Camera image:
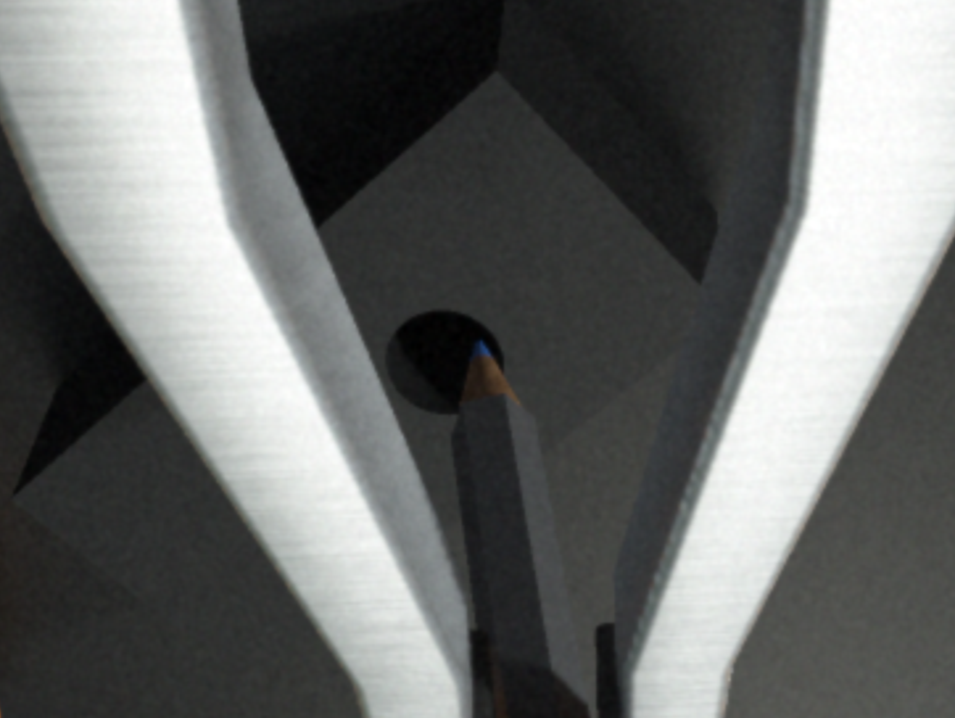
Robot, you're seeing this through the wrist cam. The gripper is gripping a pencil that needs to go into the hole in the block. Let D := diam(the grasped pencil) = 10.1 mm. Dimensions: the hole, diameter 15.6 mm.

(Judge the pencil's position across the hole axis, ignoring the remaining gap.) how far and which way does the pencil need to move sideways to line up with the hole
4 mm left
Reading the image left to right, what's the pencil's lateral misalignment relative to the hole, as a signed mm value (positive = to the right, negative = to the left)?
+4 mm
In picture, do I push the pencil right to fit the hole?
No
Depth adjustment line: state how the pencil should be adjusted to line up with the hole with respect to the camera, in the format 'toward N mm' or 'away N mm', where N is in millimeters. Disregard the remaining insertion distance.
away 12 mm
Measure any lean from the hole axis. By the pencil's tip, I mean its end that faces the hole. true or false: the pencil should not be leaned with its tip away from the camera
false
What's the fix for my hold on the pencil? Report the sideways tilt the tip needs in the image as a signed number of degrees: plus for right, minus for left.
8°
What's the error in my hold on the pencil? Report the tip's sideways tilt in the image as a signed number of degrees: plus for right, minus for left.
-8°
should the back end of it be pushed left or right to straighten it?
left
